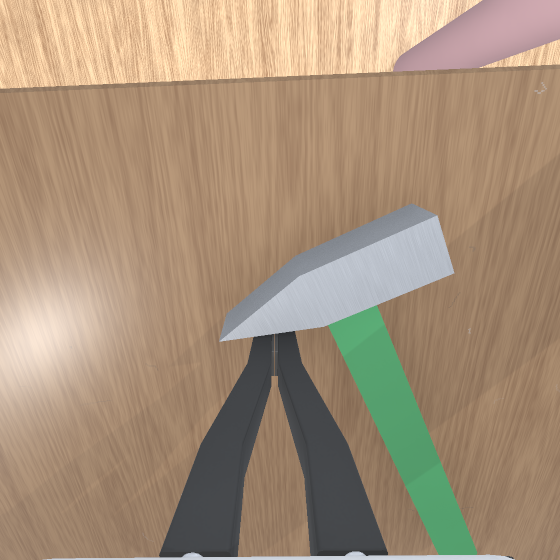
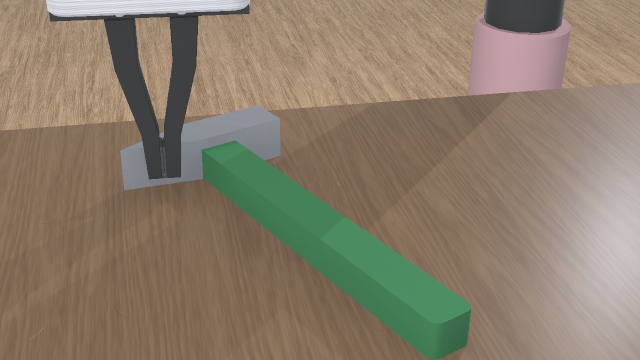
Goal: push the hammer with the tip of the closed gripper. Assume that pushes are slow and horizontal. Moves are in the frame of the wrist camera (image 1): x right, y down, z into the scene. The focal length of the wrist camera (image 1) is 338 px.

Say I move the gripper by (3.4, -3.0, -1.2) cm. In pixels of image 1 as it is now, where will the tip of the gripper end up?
(343, 280)

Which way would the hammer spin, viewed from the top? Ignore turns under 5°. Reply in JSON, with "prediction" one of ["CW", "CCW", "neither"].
{"prediction": "CW"}
